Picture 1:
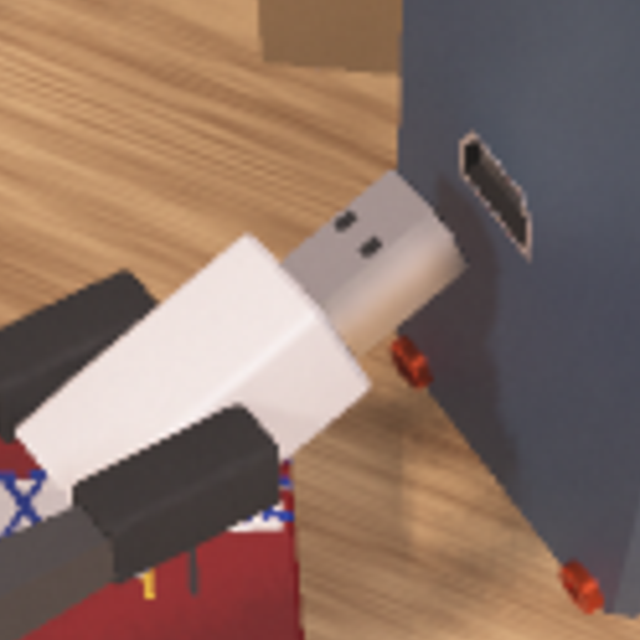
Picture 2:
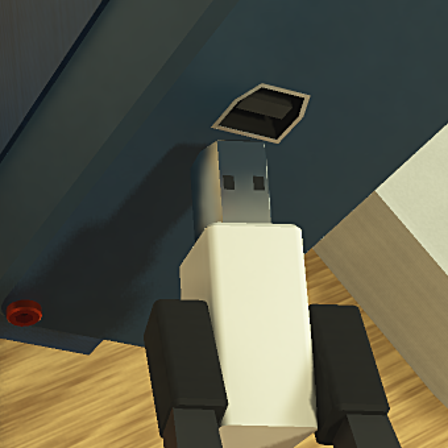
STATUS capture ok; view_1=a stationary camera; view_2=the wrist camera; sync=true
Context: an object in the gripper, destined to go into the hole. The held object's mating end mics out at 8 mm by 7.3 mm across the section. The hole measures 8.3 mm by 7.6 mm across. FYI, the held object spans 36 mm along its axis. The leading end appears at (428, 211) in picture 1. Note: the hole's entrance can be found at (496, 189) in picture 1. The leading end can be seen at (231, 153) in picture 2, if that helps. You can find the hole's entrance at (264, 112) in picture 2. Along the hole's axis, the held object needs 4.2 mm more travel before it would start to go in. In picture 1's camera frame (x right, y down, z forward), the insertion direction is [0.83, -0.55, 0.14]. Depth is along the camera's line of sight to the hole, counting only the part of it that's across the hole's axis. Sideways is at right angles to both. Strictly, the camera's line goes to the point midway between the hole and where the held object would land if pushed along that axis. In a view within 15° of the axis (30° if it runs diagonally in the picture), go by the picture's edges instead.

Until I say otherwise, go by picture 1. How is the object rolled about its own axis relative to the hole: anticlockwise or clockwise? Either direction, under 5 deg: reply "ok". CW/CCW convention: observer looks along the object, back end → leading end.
anticlockwise
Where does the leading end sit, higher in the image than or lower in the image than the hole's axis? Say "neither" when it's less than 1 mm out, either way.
higher
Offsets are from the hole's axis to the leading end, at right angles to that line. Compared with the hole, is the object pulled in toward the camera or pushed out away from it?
Pushed out
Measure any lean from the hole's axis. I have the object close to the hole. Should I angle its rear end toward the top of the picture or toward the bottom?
Top
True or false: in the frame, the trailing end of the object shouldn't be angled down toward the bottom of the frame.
True
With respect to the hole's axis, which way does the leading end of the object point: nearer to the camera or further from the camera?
nearer
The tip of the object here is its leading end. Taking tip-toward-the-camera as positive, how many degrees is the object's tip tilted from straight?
9.1 degrees
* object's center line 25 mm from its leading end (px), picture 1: (185, 415)
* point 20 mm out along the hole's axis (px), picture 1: (283, 325)
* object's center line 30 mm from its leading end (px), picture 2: (248, 389)
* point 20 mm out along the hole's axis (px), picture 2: (288, 248)
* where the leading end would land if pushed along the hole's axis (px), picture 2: (226, 126)
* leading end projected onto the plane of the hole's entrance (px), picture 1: (472, 183)
